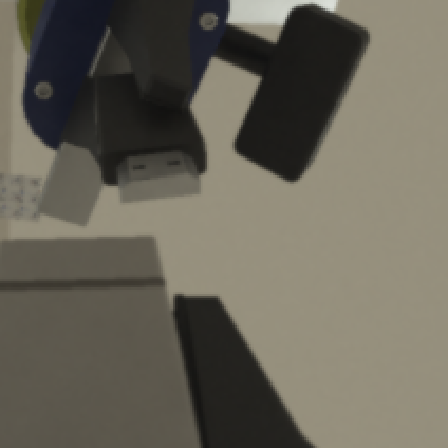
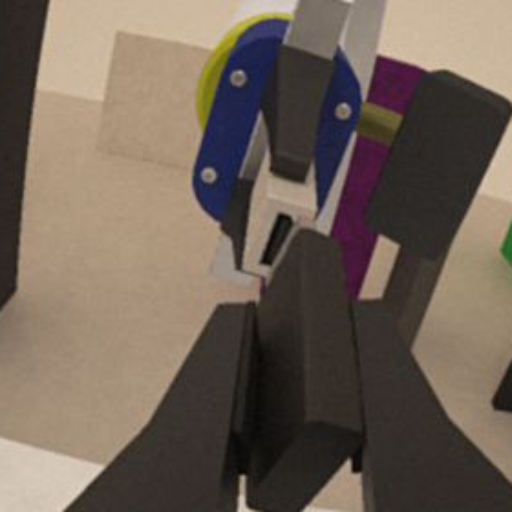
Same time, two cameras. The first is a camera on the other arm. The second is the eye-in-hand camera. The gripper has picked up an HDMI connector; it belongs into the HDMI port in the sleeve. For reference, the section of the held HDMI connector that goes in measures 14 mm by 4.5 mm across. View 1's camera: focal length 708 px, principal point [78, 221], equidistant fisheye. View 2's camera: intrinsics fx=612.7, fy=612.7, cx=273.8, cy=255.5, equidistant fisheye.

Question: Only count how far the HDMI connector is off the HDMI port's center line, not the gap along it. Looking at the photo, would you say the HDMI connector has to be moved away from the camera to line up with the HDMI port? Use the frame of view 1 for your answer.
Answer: No

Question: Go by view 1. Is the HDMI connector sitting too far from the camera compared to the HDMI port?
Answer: Yes

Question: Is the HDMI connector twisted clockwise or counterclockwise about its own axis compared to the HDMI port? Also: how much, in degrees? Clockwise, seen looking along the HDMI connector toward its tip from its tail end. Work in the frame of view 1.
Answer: clockwise, 6.7°

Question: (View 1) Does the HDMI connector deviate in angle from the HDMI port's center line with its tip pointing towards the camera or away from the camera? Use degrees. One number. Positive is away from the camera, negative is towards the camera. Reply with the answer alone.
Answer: 1.1
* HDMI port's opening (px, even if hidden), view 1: [78, 272]
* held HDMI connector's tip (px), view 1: [160, 188]
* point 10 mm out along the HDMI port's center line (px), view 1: [76, 234]
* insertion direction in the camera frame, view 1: [0.02, 0.50, -0.86]
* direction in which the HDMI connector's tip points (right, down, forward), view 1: [0.02, 0.52, -0.85]
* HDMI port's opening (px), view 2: [278, 241]
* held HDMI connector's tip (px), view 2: [294, 248]
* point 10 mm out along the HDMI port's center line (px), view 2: [277, 265]
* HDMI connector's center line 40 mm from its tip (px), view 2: [299, 417]
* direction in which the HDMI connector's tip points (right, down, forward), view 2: [0.01, -0.54, 0.84]
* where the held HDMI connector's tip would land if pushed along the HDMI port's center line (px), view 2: [294, 184]
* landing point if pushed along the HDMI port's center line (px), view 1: [183, 276]

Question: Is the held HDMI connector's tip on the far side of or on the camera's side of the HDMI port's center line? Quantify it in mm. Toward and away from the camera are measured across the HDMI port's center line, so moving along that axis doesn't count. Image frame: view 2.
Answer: camera's side, 14.3 mm
